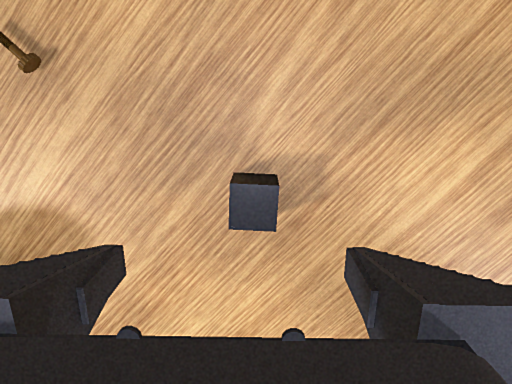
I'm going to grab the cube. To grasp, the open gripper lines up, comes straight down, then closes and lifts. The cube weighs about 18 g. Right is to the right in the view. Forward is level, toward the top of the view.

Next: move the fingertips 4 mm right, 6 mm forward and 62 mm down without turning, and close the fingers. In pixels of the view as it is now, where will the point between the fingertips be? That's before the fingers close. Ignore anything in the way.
(250, 198)

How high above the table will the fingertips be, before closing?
22 mm

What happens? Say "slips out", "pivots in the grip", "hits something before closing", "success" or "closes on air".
success
